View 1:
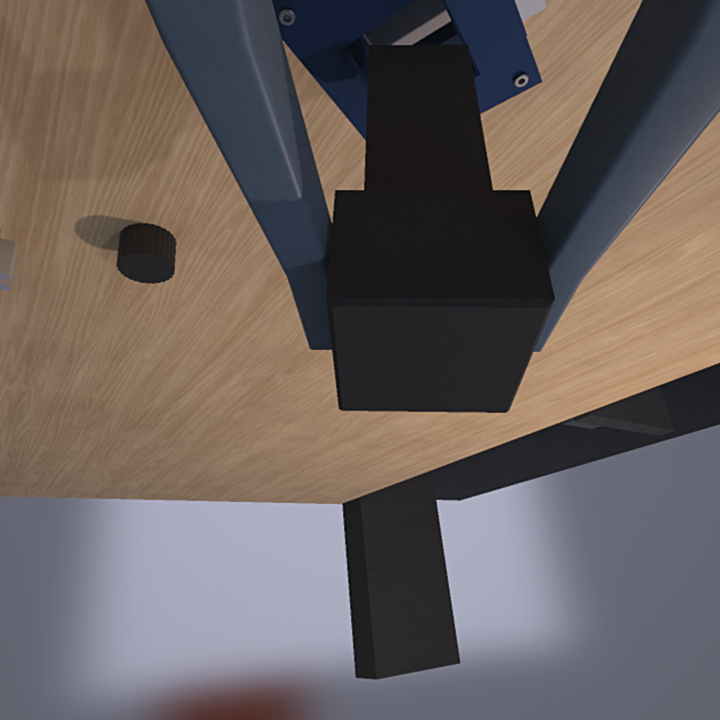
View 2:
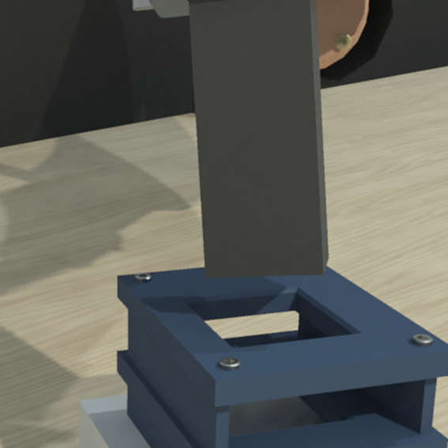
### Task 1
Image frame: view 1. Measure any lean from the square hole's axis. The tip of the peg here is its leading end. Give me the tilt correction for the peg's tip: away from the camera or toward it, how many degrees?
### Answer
Toward the camera, 11°

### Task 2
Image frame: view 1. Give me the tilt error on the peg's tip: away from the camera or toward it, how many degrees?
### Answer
Away from the camera, 11°

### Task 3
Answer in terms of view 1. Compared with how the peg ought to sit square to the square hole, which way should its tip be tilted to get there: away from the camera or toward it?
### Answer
Toward it

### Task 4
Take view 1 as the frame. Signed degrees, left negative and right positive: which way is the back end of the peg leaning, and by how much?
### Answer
-4°

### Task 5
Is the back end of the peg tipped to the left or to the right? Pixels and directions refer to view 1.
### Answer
left

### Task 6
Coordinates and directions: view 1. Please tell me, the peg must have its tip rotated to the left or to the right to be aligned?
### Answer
To the left.

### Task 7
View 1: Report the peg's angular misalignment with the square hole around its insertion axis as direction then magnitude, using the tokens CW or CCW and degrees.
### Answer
CW 31
